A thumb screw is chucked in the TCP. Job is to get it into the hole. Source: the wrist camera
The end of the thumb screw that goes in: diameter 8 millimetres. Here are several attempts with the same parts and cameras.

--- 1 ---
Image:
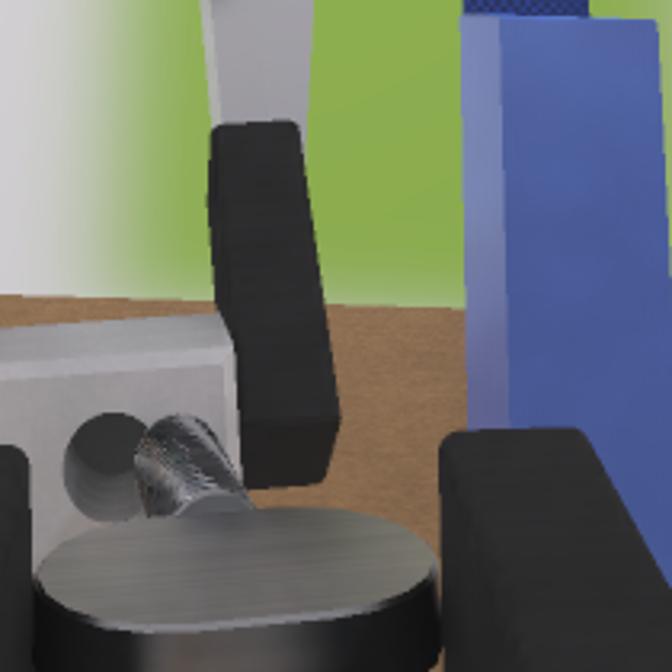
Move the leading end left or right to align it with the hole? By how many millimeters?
left, 5.7 mm
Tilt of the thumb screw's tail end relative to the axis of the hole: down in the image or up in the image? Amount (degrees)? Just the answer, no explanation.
down, 1.4°
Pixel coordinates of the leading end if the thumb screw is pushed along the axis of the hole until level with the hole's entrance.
(175, 452)

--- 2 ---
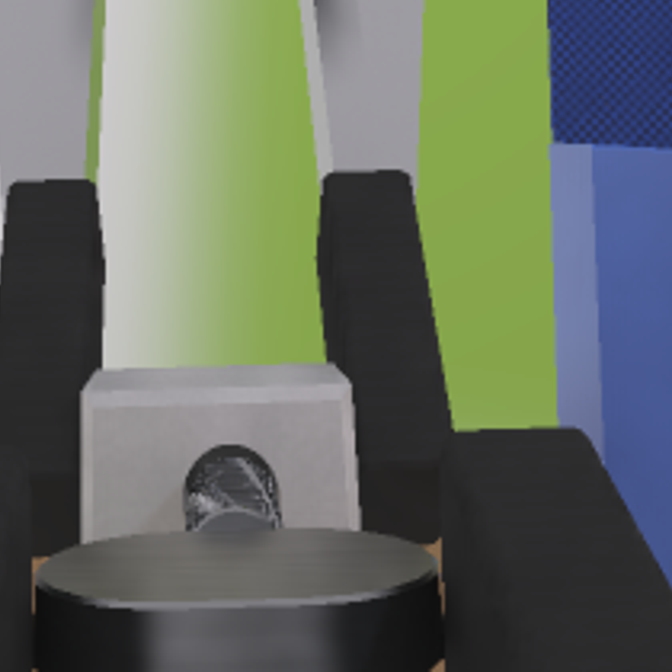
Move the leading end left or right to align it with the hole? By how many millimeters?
left, 0.1 mm
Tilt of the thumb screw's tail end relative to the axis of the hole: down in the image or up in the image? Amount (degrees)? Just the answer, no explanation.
0.0°
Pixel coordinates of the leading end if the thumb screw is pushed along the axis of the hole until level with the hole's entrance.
(231, 497)

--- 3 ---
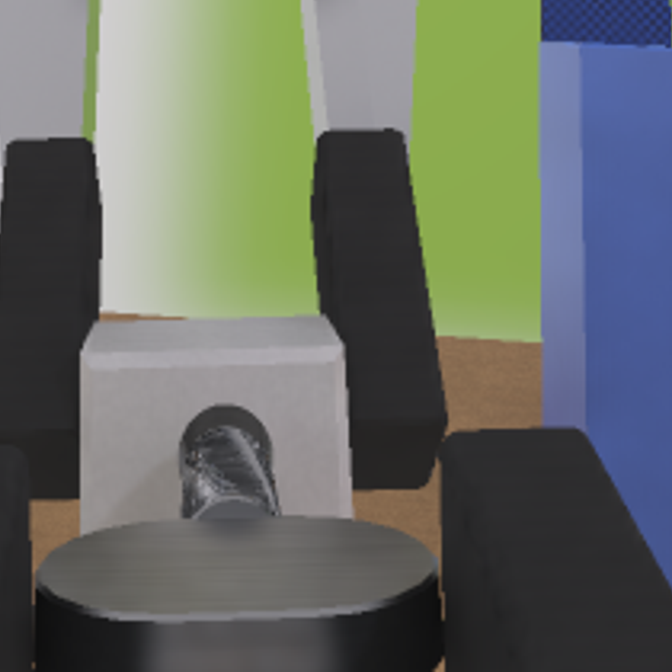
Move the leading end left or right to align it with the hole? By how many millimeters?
0.0 mm
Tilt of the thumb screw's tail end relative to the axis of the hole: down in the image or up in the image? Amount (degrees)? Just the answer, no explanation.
0.0°
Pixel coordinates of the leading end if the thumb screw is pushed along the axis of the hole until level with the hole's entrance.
(225, 457)

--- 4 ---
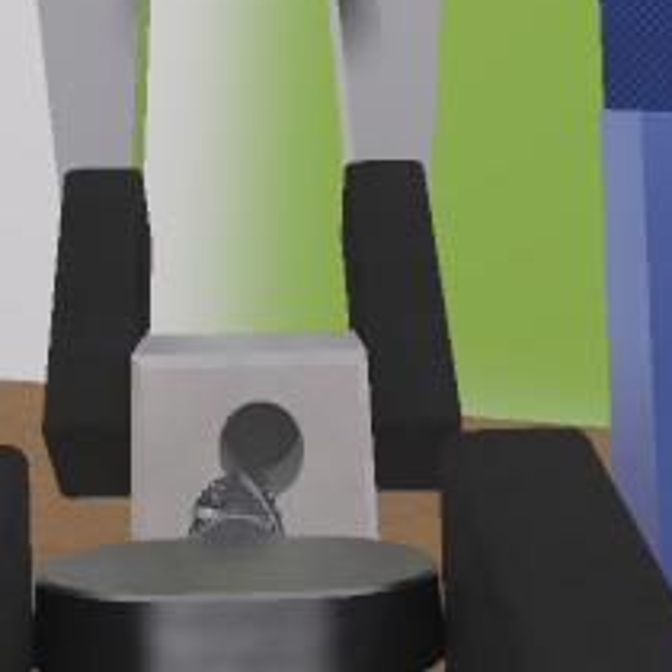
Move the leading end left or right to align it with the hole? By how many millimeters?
right, 2.4 mm
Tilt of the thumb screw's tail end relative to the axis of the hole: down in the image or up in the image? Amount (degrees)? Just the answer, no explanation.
up, 3.9°
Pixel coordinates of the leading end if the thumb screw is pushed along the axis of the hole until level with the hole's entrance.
(238, 470)

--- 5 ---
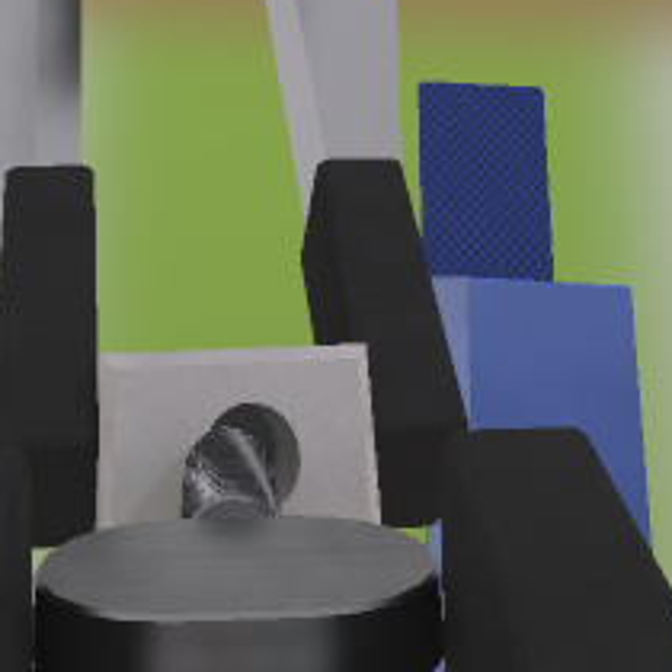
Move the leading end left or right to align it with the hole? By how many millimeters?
right, 2.5 mm
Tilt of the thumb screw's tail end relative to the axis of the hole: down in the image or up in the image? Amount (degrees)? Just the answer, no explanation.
down, 10.2°
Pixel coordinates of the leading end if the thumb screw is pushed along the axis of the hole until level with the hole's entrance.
(224, 473)

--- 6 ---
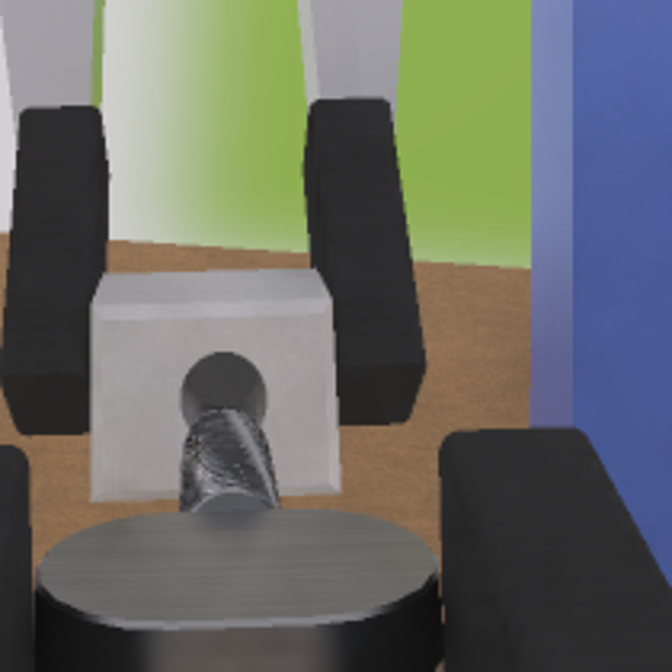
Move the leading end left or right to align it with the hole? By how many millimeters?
right, 0.2 mm
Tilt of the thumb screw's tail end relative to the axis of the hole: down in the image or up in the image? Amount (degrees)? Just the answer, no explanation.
0.0°
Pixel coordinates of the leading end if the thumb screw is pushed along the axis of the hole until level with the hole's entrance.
(221, 401)

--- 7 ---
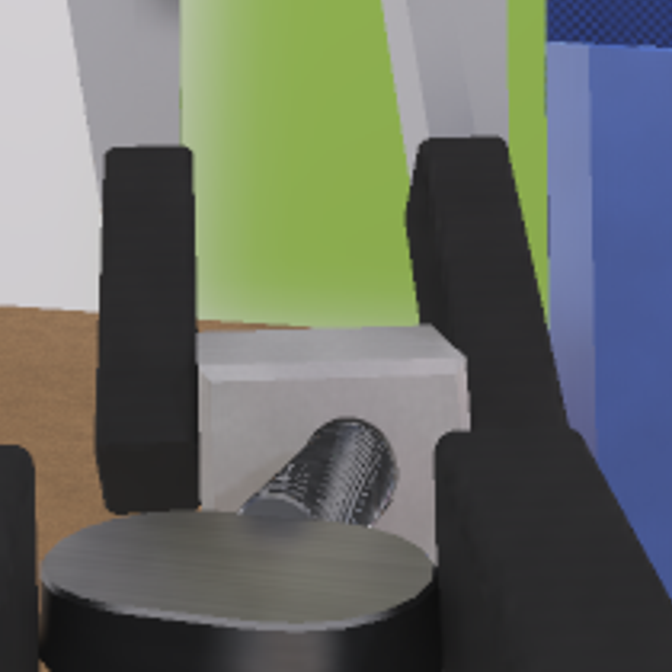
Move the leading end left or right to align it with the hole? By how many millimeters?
right, 0.4 mm
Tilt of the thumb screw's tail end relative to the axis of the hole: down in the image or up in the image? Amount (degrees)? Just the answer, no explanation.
down, 1.6°
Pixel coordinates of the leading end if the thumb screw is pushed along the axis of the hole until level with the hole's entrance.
(344, 451)

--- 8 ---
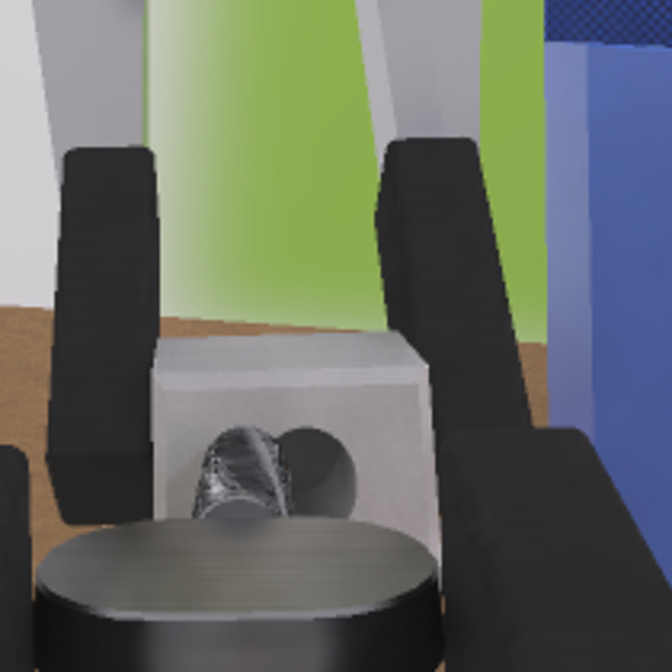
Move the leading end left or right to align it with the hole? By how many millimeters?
right, 5.4 mm
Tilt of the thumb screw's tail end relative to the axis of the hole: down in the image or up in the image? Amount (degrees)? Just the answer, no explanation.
down, 0.1°
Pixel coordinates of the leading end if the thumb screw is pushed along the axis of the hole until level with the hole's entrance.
(245, 473)
